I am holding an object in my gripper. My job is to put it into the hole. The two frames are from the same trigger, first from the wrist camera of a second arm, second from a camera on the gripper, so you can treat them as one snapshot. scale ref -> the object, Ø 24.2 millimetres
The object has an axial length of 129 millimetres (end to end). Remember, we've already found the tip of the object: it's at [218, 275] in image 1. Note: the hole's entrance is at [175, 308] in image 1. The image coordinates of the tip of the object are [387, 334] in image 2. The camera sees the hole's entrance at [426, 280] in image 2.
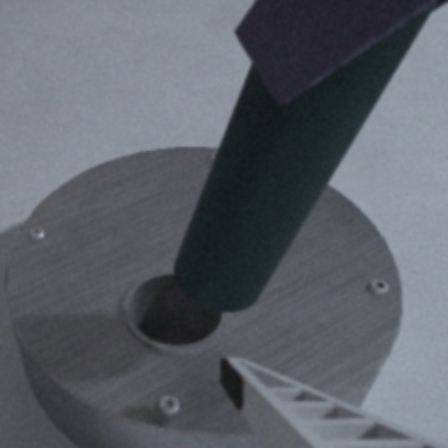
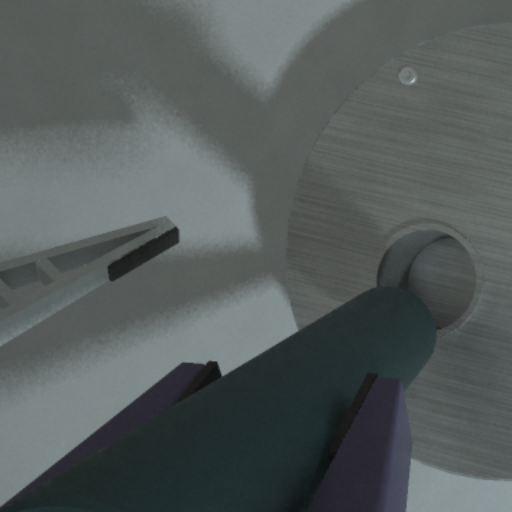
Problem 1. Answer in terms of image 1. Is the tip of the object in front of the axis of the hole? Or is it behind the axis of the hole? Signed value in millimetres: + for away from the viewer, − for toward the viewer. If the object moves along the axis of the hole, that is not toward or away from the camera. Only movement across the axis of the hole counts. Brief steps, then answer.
Image 1: leading end at [218, 275], hole at [175, 308]
Image 2: leading end at [387, 334], hole at [426, 280]
Let g be the gap along the axis, d the offset away from image 1's camera, and s the offset to the right in image 1
s ≈ 11.0 mm
In image 1 it looks 9.5 mm out along the axis: 0.64 g + 0.77 d - 0.04 s = 9.5
In image 2 it looks 7.6 mm out along the axis: 0.3 g - 0.71 d - 0.64 s = 7.6
Solving: g = 26.7 mm, d = -9.3 mm
Final answer: -9.3

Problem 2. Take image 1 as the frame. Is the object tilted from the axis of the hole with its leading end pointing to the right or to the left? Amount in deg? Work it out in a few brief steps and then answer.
Leading end at [218, 275]
50 mm back along its center line: [295, 118]
If it were straight, that would be at [242, 108]
The difference has a component of 54.0 px to the right
At about 5.13 px/mm, that's 54.0 / 5.13 = 10.5 mm
Its tail end leans asin(10.5 / 50) = 12° that way, so its leading end points to the left
Final answer: left, 12°

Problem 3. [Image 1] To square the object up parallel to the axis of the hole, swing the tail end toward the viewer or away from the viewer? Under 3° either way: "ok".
ok

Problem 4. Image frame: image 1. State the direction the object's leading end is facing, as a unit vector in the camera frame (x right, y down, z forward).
[-0.15, 0.61, 0.78]

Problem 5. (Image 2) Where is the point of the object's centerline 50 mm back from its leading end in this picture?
[324, 390]

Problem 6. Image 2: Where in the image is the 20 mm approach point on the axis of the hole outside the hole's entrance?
[402, 277]

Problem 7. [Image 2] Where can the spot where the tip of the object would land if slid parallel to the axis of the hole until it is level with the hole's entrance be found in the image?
[421, 331]

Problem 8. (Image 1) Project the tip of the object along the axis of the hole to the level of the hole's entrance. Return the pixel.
[209, 335]

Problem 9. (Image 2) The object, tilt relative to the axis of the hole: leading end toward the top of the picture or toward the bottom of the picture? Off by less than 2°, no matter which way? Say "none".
up

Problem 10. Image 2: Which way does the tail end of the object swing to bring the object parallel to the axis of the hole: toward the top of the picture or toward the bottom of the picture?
up
